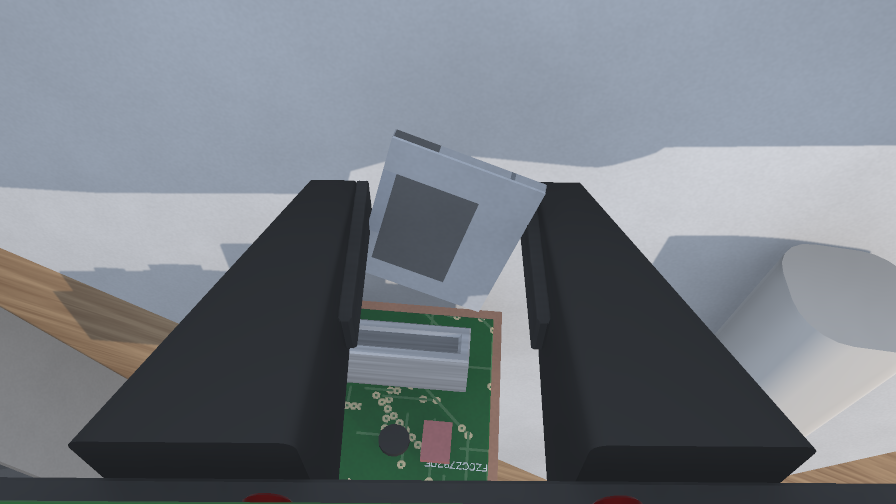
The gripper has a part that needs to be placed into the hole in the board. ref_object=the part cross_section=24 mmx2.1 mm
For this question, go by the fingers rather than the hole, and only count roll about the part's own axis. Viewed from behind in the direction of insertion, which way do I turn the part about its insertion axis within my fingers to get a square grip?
Anticlockwise
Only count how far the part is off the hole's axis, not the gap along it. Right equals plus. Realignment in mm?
-4 mm
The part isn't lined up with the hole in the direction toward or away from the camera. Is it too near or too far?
Too near
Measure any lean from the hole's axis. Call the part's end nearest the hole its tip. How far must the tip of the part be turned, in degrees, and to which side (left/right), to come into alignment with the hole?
15 degrees, right
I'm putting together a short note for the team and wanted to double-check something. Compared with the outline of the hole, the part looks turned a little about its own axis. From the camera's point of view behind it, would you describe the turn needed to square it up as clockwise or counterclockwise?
Counterclockwise
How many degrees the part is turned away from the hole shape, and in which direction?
8° clockwise
